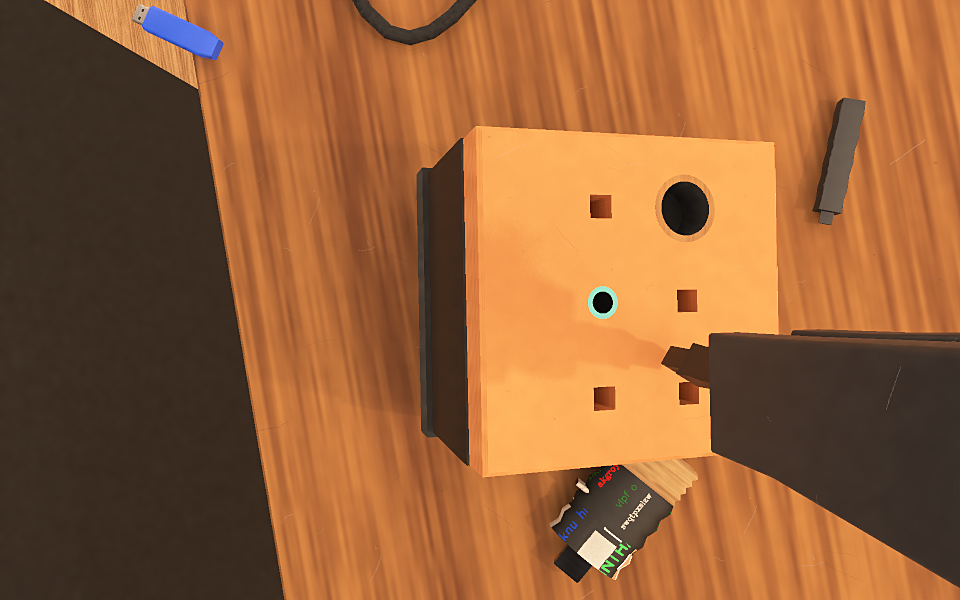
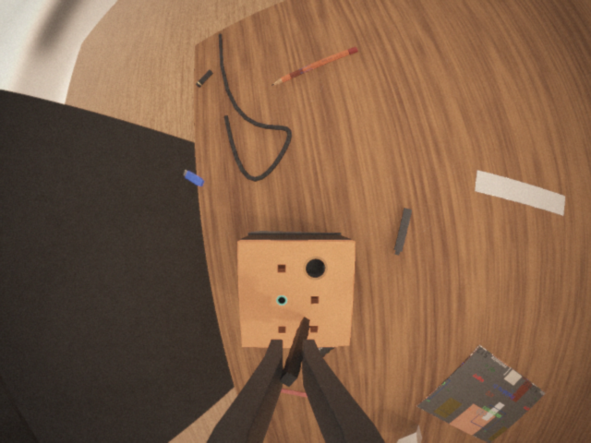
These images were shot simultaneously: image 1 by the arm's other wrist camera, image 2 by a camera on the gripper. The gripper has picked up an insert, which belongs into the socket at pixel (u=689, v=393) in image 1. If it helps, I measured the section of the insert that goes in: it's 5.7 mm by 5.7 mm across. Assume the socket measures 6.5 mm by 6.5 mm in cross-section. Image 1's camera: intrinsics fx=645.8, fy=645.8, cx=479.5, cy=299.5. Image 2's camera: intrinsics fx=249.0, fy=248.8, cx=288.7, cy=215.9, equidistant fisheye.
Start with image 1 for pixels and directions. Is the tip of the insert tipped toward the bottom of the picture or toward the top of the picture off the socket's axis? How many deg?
2.4° up

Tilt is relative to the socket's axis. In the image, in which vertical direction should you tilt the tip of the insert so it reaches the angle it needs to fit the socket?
Down

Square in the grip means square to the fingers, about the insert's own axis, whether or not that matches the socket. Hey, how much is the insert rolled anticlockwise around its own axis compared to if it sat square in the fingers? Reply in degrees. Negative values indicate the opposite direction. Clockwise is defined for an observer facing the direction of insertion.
-31.5

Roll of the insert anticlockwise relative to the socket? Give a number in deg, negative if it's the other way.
-31.5

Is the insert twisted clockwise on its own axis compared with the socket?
yes

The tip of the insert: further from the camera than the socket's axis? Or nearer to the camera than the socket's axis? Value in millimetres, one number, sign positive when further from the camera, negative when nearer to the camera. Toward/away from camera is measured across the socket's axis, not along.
-9.6

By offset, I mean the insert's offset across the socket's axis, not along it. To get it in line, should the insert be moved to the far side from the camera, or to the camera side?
To the far side from the camera, 9.6 mm.

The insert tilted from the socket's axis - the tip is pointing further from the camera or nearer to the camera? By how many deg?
9.5° further
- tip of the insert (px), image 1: (673, 359)
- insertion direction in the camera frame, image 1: [-0.26, 0.01, 0.96]
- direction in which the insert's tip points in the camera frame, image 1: [-0.10, 0.00, 1.00]
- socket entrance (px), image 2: (314, 329)
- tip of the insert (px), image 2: (305, 320)
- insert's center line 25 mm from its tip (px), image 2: (301, 334)
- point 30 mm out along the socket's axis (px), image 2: (317, 346)
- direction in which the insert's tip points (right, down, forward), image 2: [0.17, -0.01, 0.99]
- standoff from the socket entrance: 4.7 mm
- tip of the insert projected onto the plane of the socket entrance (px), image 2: (305, 318)
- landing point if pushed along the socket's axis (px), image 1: (664, 358)
